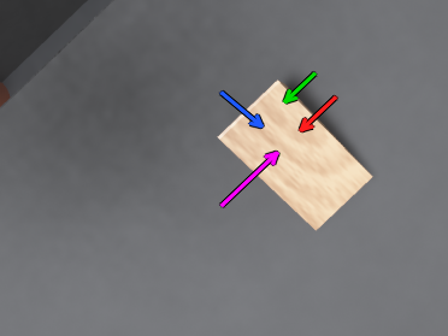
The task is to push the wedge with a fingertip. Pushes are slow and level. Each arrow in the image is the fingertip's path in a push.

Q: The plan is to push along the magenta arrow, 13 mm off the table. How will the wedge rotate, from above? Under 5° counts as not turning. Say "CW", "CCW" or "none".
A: none
